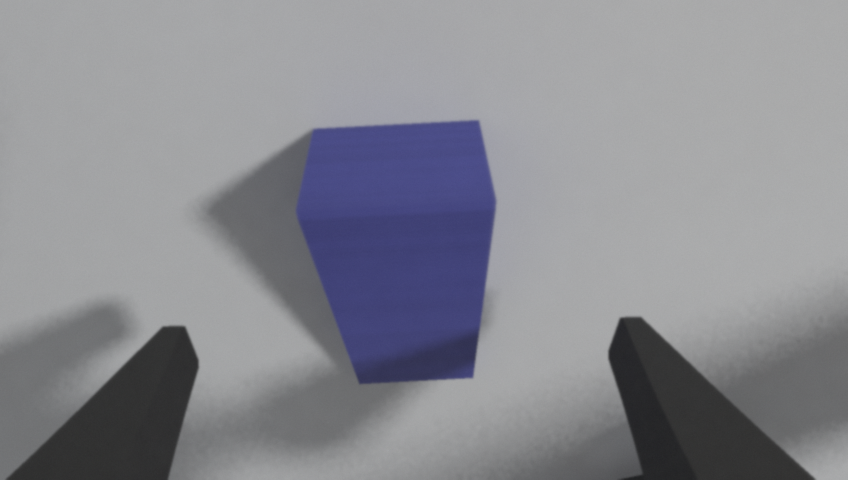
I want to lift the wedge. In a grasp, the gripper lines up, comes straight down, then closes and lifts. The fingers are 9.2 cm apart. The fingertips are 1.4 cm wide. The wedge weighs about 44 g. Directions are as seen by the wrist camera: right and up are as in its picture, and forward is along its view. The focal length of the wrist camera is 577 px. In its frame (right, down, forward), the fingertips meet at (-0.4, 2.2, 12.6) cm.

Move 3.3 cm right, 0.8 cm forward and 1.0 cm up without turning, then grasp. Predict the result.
A finger hits the wedge on the way in.

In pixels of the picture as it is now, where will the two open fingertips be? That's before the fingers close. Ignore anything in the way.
(349, 292) and (741, 285)

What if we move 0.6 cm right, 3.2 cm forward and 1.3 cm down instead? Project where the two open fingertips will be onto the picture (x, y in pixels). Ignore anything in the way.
(263, 371) and (597, 363)
